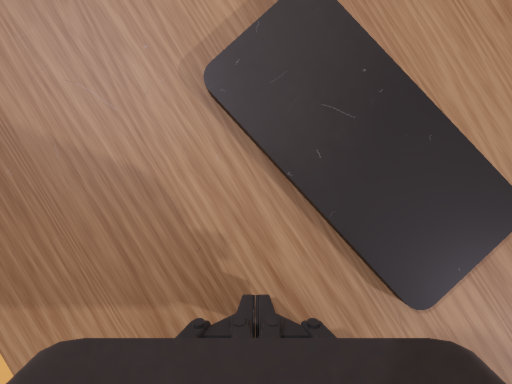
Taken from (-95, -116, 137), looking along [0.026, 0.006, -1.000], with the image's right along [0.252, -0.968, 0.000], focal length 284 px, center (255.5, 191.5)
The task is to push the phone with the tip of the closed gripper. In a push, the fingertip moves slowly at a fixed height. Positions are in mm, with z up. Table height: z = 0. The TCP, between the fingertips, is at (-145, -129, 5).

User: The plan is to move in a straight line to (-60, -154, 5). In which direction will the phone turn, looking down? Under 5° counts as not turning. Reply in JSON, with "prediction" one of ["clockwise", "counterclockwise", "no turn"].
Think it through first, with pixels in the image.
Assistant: The push goes from (255, 310) to (353, 146).
In the image, it goes mostly up.
The center of mass is at (360, 144).
The push's line passes through the center of mass.
Pushing up, through the center of mass, slides it with almost no turn.
Answer: {"prediction": "no turn"}
